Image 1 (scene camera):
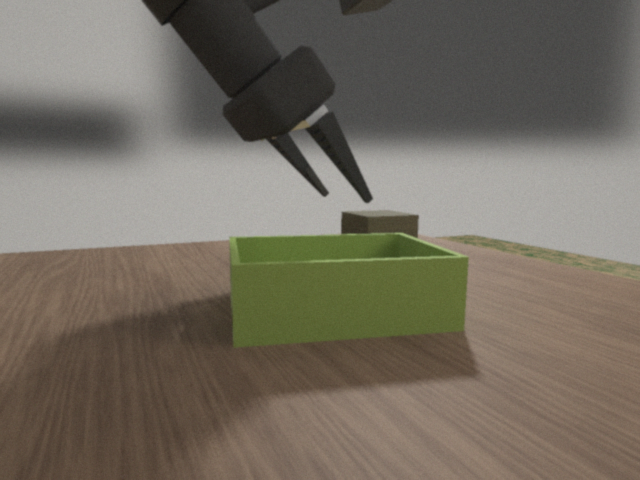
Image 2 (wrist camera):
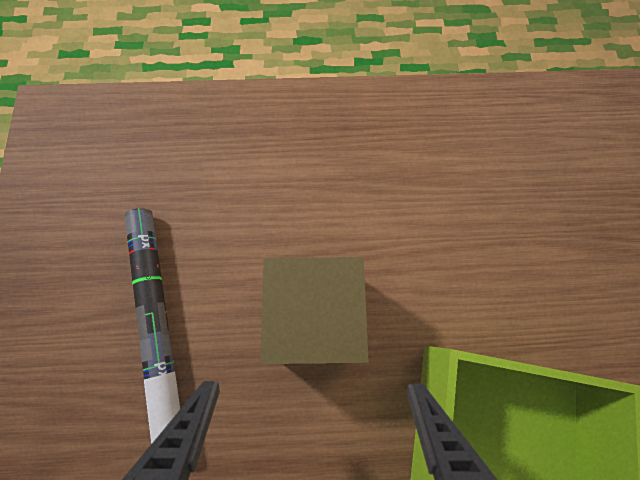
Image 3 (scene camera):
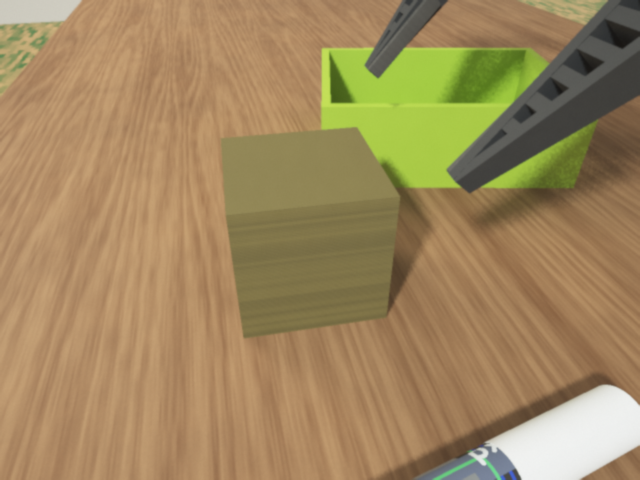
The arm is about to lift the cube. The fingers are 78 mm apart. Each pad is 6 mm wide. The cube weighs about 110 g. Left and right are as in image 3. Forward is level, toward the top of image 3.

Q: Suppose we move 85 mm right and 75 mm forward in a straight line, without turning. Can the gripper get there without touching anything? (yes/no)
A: yes
